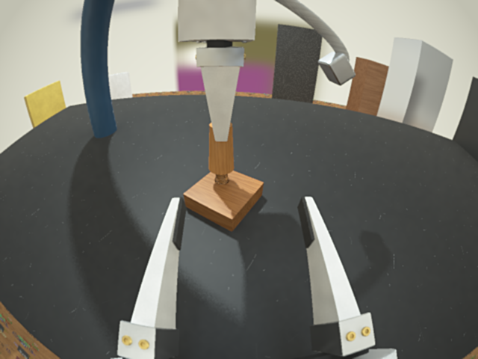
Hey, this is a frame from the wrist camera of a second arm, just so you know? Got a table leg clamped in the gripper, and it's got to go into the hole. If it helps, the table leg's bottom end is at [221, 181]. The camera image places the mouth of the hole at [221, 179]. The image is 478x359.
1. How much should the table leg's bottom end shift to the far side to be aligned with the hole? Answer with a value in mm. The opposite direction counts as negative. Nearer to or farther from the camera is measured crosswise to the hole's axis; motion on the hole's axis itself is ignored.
4

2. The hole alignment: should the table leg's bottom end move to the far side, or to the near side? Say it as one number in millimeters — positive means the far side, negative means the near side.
4

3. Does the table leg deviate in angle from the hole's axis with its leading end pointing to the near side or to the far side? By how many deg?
Near side, 3°

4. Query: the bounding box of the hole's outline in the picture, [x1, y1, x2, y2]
[215, 175, 228, 184]

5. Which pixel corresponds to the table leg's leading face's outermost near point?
[221, 184]

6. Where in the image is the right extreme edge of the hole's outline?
[228, 179]

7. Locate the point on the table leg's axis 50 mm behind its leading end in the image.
[221, 146]

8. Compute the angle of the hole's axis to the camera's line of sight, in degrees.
52°

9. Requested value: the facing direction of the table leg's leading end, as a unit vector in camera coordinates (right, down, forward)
[-0.04, 0.82, 0.57]

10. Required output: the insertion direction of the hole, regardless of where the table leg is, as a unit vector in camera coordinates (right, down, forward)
[-0.04, 0.79, 0.61]

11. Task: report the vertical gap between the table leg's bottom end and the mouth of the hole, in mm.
0 mm

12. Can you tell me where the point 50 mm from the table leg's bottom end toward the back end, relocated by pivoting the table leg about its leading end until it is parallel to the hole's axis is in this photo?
[220, 147]

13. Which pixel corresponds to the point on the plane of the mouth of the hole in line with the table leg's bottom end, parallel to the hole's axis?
[221, 181]
